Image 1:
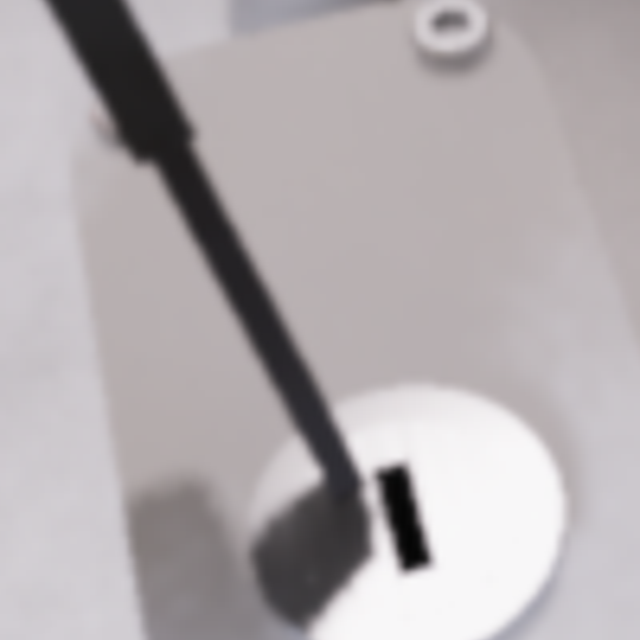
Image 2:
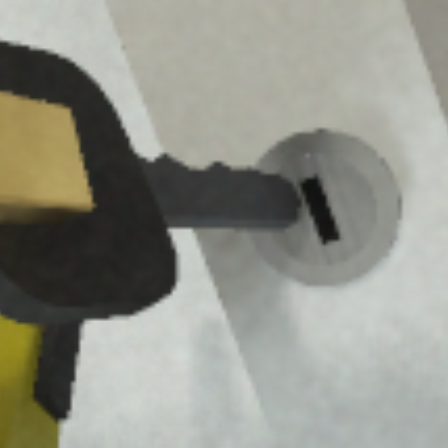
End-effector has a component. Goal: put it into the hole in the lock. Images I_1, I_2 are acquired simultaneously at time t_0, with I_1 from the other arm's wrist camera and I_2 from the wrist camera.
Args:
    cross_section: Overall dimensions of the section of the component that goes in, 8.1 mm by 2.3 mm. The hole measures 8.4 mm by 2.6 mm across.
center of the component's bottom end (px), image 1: (348, 483)
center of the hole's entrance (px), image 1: (404, 517)
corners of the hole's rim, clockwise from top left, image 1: (370, 467), (409, 457), (439, 569), (398, 580)
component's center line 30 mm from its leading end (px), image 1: (151, 112)
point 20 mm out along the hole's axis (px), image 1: (360, 331)
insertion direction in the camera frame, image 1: [0.06, 0.61, 0.79]
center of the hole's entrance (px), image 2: (320, 210)
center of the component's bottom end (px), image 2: (289, 196)
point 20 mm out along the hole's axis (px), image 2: (280, 242)
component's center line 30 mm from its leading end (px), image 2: (146, 186)
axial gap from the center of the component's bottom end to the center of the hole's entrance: 0.8 mm
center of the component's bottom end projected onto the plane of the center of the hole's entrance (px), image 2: (290, 195)
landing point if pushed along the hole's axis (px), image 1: (350, 490)

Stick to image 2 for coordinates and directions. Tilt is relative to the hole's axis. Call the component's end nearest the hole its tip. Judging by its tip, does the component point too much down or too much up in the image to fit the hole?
down

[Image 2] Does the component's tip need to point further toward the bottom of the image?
No

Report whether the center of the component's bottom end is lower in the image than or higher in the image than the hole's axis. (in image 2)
higher

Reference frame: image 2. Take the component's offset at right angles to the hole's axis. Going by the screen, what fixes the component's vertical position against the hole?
Bring it lower

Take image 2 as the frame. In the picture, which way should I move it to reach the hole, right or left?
right

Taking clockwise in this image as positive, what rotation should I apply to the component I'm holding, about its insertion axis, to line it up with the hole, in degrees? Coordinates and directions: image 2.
+10°

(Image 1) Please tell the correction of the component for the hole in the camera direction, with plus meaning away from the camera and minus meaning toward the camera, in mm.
-2.9 mm

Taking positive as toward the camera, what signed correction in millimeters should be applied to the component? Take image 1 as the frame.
+2.9 mm

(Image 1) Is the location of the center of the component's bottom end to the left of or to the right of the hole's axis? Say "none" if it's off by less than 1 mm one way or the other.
left
